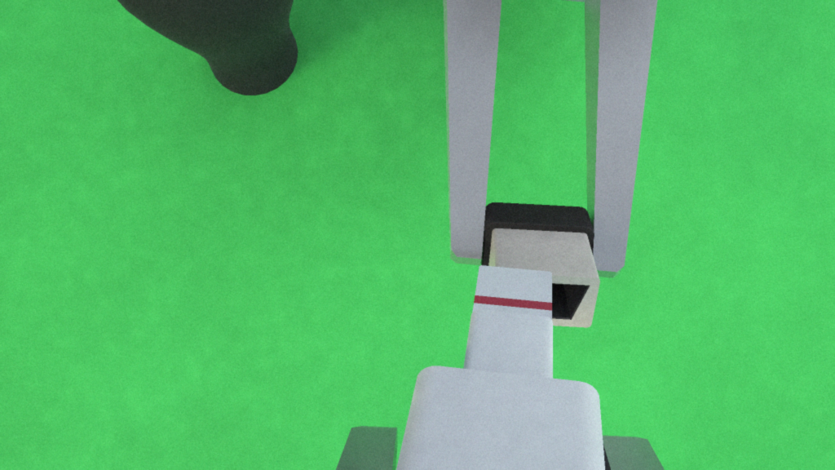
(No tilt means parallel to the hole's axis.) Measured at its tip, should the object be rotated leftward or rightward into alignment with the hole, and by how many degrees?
Leftward, 6°

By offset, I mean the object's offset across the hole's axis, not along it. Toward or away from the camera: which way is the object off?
Toward the camera

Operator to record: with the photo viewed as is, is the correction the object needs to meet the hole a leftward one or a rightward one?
Rightward

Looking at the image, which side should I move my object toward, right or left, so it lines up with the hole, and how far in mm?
Right, 5 mm

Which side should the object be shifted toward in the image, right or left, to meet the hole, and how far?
Right, 5 mm

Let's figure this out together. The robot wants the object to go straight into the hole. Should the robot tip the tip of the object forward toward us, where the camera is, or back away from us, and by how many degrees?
Forward toward us, 2 degrees.

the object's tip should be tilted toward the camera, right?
yes

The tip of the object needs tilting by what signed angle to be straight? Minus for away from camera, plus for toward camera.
+2°
